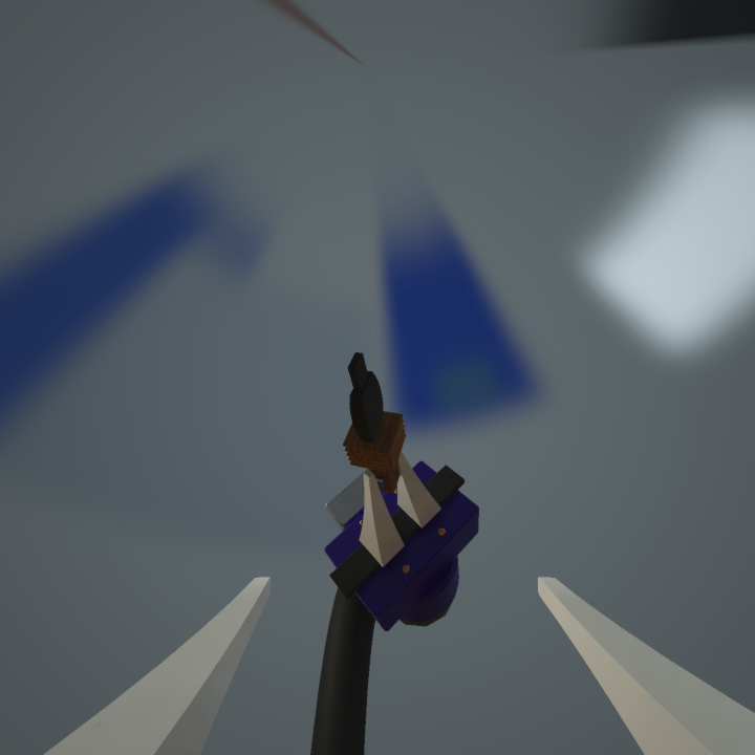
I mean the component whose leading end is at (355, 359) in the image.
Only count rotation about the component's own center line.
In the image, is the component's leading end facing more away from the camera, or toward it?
toward
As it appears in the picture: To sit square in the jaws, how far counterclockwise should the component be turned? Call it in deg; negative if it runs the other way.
-31
